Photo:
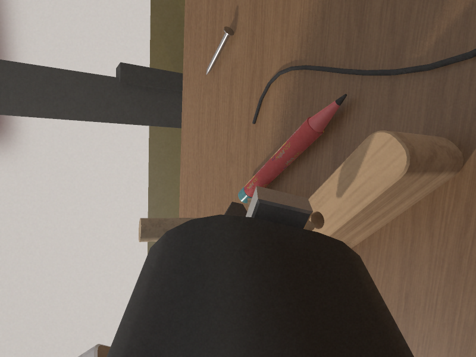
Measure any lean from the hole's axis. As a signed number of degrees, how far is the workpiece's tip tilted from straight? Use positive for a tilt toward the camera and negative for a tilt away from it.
+4.9°
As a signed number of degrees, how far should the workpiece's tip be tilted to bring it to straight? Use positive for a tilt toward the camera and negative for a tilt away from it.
-4.9°
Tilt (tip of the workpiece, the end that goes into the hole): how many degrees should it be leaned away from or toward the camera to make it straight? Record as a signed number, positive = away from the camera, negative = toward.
4.9°
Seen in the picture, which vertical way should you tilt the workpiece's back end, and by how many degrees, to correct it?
Down, 5.8°
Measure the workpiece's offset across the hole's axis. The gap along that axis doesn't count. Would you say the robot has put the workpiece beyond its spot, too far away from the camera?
No
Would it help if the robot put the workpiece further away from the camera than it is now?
Yes
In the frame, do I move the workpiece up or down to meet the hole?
up
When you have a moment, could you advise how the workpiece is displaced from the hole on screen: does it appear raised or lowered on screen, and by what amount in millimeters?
Lowered, 2.7 mm
